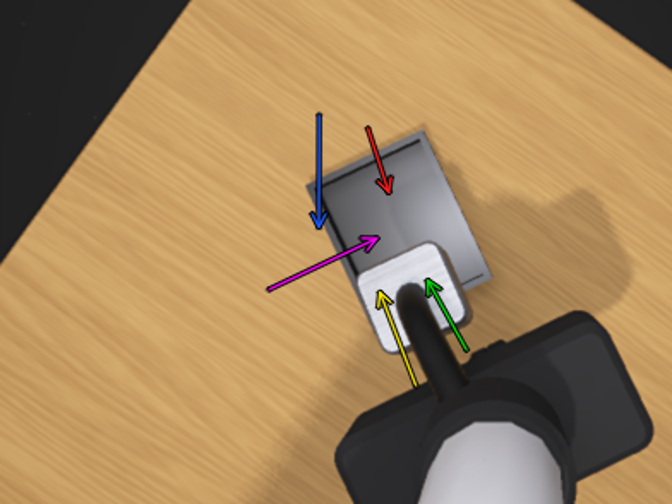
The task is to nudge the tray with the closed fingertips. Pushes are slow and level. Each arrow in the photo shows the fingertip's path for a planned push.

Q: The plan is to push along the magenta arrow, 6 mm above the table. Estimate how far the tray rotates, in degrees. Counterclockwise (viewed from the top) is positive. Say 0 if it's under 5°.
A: 0
